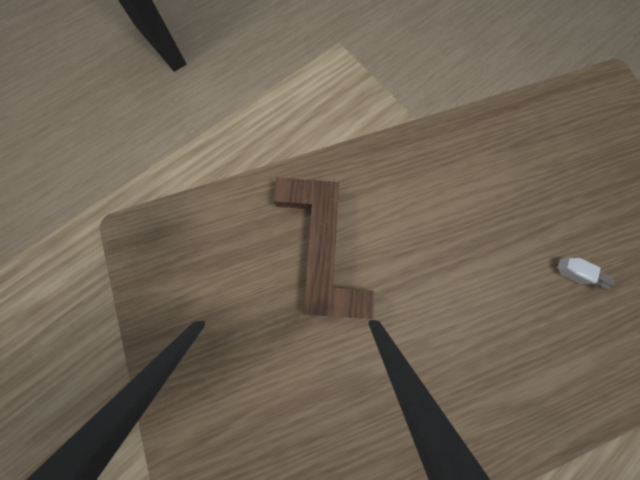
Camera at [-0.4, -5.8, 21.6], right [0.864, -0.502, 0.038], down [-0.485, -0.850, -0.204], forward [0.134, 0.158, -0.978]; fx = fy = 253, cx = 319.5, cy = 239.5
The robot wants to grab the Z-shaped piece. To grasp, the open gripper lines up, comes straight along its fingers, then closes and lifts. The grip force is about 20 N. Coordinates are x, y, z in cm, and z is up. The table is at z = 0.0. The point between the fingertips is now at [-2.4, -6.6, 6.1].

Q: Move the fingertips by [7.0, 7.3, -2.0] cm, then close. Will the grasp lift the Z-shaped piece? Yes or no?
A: No
